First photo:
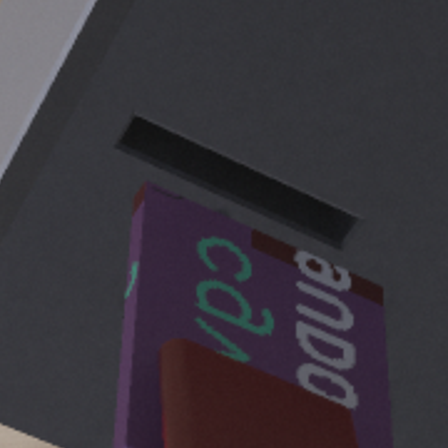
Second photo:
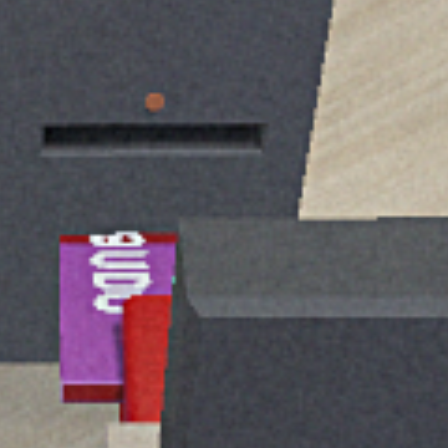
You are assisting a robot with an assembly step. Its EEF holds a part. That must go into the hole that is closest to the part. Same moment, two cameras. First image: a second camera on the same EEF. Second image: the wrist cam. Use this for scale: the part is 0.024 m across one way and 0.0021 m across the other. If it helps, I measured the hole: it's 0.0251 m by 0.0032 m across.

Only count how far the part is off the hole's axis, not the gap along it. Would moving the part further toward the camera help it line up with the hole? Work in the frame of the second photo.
Yes
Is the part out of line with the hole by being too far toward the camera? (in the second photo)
No
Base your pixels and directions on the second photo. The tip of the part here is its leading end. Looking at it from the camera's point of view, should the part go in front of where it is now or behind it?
front
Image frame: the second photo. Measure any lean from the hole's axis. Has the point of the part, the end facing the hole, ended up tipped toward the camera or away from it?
Away from it
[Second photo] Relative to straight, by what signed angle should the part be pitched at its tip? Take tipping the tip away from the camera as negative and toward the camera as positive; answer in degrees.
+9°
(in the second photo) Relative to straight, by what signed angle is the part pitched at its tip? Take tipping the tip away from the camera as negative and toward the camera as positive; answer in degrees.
-9°
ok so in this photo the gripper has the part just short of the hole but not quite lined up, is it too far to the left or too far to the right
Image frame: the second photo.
too far to the right
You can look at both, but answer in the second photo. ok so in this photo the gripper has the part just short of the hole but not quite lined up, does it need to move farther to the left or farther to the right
farther to the left
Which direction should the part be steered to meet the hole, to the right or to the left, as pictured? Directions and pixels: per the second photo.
It should be steered to the left.
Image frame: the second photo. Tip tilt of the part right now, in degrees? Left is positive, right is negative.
+2°
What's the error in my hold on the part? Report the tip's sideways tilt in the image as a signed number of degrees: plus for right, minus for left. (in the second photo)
-2°
